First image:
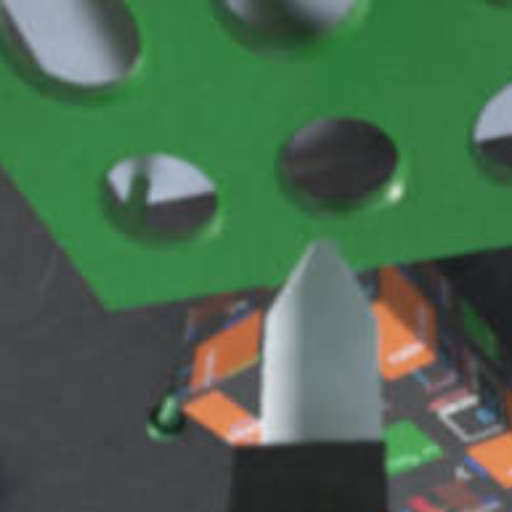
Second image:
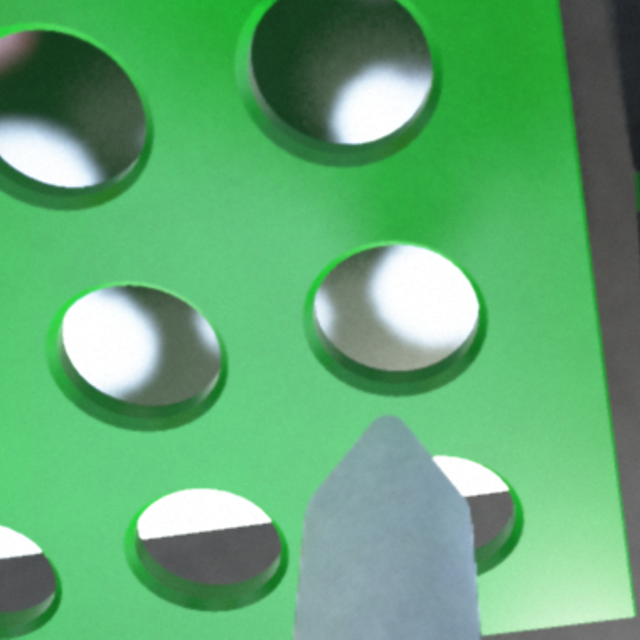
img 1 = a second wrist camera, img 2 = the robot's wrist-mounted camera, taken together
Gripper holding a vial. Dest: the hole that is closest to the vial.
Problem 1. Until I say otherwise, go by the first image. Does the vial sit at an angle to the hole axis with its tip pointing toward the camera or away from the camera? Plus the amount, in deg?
Toward, 2 degrees
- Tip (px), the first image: (323, 248)
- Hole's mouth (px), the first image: (341, 172)
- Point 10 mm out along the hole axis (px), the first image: (341, 214)
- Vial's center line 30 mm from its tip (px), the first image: (322, 410)
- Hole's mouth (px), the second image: (395, 322)
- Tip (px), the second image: (388, 430)
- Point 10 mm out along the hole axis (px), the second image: (392, 369)
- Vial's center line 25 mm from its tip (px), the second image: (387, 599)
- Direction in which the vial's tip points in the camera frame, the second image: [-0.04, -0.48, 0.87]
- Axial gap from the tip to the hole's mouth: 17.6 mm
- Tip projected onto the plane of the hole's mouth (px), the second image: (393, 341)
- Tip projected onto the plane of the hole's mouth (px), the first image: (324, 171)
